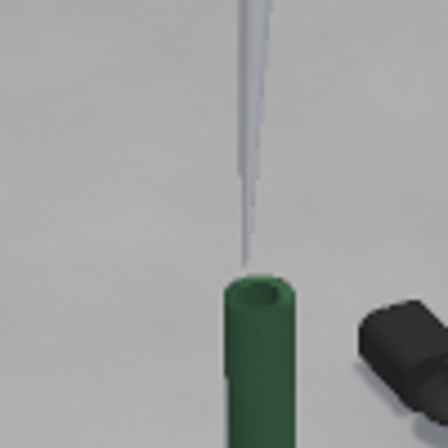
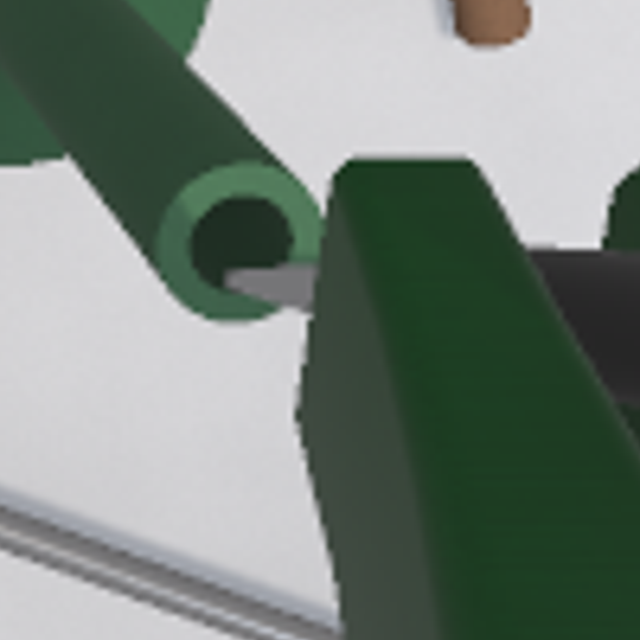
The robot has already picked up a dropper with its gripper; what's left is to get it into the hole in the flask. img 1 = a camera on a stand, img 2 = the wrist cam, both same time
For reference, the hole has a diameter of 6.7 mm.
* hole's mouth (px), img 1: (258, 294)
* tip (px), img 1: (245, 266)
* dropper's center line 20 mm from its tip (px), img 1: (250, 135)
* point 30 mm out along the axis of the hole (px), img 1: (255, 123)
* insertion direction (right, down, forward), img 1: [0.06, 0.79, 0.61]
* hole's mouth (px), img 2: (241, 244)
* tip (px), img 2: (234, 280)
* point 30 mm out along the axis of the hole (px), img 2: (405, 439)
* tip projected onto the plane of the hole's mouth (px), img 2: (211, 251)
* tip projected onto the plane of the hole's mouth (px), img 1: (246, 294)
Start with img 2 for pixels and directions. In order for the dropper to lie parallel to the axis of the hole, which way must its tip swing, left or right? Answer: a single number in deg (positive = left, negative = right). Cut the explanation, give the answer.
4
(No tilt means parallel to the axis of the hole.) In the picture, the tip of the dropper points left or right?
right
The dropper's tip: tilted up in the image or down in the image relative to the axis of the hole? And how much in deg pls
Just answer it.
20° down
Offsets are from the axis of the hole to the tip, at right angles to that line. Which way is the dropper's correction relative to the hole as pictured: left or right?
Right
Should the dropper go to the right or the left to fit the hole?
It should go to the right.
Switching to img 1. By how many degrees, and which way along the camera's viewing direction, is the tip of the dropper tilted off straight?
20° toward the camera
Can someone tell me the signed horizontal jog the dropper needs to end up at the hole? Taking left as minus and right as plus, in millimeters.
+1.9 mm
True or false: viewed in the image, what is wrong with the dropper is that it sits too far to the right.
False
